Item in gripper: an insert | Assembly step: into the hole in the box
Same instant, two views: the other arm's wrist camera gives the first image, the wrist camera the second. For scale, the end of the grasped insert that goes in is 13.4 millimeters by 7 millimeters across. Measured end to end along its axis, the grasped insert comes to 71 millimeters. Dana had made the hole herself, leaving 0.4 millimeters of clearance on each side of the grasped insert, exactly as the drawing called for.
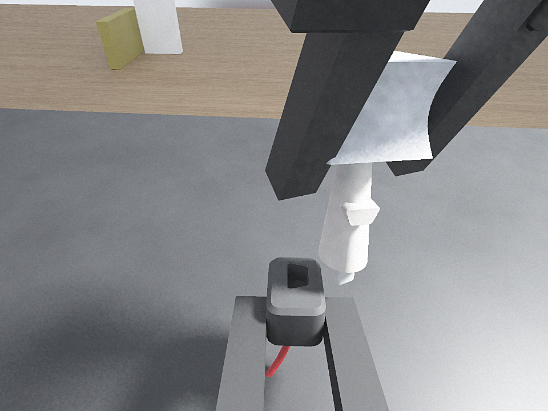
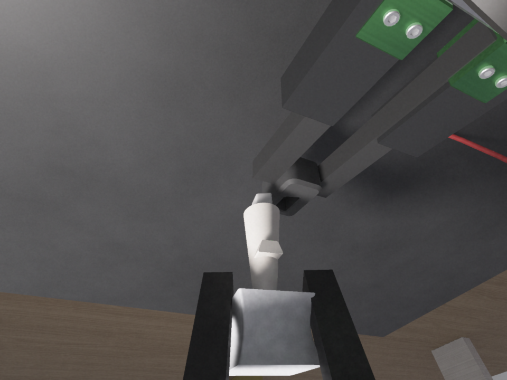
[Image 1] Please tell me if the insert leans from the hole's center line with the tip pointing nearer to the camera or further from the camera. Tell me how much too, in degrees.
0 degrees
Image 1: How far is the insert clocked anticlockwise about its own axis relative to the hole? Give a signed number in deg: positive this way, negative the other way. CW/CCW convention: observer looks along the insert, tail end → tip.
12
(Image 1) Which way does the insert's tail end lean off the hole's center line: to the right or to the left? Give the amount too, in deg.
0 degrees
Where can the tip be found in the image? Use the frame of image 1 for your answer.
(340, 272)
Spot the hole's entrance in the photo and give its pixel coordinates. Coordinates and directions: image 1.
(297, 274)
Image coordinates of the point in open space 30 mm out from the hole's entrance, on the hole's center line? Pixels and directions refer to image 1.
(301, 201)
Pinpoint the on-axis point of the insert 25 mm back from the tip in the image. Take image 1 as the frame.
(348, 212)
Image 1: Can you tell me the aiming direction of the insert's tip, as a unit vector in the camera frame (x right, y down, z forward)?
[-0.01, 0.87, 0.49]
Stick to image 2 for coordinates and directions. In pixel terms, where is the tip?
(260, 199)
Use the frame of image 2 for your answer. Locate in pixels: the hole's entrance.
(286, 203)
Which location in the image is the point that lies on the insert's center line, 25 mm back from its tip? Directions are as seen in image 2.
(263, 247)
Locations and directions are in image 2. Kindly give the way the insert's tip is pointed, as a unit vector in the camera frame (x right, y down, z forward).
[-0.02, -0.82, 0.58]
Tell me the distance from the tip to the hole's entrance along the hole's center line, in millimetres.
2.1
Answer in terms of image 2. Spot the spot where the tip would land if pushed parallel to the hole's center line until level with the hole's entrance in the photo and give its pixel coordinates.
(260, 196)
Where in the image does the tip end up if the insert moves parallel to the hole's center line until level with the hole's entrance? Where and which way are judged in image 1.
(339, 277)
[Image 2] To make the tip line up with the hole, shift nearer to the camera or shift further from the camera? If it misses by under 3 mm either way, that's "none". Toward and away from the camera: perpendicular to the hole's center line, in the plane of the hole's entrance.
Further
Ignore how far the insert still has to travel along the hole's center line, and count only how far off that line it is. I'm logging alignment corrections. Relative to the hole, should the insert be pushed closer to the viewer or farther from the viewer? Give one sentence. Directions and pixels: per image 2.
It should be pushed farther from the viewer.
